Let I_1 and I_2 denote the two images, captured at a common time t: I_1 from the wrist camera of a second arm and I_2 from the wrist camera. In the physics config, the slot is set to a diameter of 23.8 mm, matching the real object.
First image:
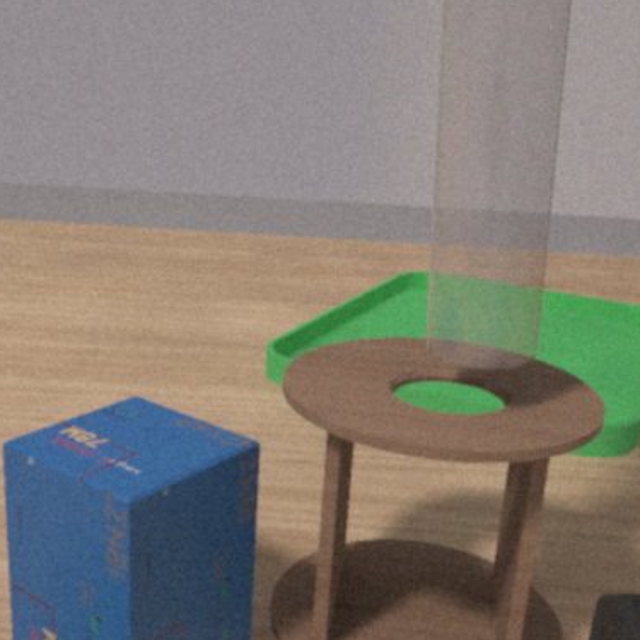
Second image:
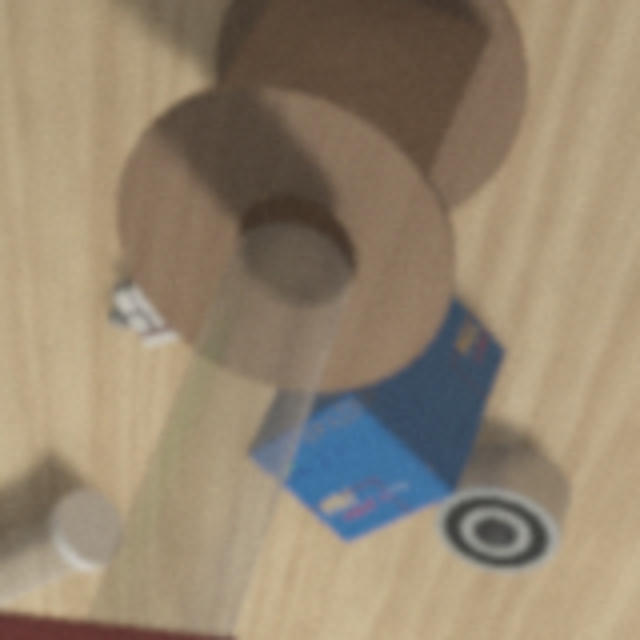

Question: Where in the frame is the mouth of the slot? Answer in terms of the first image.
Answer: [449, 391]
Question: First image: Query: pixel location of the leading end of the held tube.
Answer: [481, 351]
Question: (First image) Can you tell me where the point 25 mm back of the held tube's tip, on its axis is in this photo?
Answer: [489, 234]
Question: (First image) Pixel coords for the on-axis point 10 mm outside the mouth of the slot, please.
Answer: [454, 346]
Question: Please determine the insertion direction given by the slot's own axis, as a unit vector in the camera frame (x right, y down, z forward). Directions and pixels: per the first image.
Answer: [-0.05, 0.94, 0.34]
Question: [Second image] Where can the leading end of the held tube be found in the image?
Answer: [291, 268]
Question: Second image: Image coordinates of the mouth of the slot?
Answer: [292, 253]
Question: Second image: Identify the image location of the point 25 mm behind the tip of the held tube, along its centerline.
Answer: [255, 367]
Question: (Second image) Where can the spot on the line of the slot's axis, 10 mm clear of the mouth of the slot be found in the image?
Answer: [275, 286]
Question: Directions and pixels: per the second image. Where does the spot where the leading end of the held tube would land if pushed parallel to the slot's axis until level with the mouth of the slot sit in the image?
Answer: [309, 235]
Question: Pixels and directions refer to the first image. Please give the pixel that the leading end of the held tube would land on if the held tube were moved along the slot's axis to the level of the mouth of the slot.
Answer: [475, 396]
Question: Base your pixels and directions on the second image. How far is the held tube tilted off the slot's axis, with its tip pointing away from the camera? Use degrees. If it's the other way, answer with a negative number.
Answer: -3
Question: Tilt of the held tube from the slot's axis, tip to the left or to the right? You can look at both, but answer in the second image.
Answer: Left
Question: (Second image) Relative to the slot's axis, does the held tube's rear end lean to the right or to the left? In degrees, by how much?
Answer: 5 deg right
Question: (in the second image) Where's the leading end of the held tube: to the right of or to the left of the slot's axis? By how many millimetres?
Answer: 1 mm right
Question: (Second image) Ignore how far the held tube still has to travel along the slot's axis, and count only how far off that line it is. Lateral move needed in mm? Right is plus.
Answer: -1 mm
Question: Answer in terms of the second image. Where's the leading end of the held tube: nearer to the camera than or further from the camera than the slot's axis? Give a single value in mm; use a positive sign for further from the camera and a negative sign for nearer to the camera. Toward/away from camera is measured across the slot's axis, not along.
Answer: -6
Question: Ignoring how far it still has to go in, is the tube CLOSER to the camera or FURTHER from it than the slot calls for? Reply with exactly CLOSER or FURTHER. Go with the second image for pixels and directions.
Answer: CLOSER
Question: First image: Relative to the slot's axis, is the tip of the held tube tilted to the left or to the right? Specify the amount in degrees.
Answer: 3 deg right
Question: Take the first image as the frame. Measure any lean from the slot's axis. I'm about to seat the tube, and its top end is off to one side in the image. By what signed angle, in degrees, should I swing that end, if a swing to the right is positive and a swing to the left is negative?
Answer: 3°
